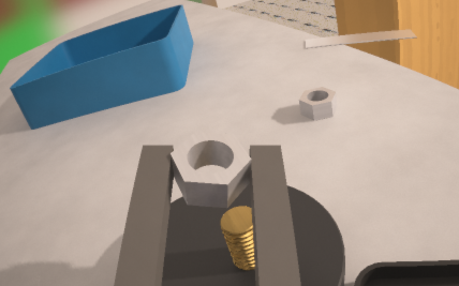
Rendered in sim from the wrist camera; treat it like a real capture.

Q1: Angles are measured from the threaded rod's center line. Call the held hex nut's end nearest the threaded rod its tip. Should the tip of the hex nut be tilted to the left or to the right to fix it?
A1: The tip should be tilted to the right.
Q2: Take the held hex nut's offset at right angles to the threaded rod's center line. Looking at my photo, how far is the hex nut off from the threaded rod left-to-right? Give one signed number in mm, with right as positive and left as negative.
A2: -5.5 mm
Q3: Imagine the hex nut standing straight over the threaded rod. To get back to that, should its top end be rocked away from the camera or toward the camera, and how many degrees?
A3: Away from the camera, 12.0 degrees.
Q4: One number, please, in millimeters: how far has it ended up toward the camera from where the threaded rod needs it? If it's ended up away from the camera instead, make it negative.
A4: -7.4 mm
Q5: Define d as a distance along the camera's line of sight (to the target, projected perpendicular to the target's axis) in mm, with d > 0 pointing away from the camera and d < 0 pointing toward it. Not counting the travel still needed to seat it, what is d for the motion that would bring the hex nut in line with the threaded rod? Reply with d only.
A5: -7.4
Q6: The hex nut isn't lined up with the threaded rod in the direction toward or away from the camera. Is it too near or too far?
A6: Too far
